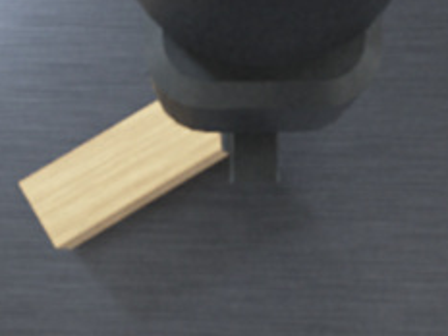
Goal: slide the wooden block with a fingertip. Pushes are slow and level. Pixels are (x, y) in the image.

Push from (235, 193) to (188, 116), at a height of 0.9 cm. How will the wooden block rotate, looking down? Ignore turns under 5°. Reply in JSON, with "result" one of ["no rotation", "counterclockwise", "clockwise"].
{"result": "counterclockwise"}
